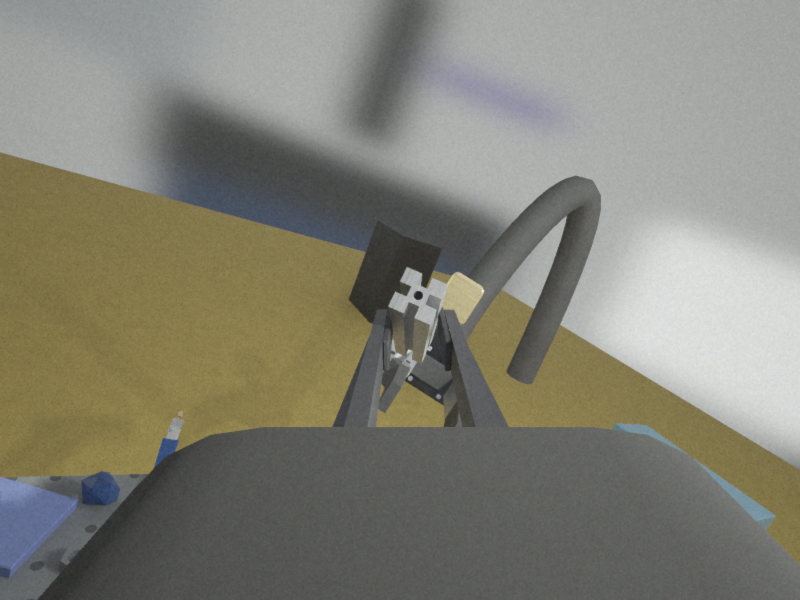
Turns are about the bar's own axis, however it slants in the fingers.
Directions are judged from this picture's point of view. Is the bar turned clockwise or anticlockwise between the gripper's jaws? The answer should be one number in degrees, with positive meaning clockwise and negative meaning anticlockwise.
24.1
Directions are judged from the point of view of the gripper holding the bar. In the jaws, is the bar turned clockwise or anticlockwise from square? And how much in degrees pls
clockwise, 24.1°
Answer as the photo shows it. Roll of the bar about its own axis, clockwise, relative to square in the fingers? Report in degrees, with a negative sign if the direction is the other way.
24.1
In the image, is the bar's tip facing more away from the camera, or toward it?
away
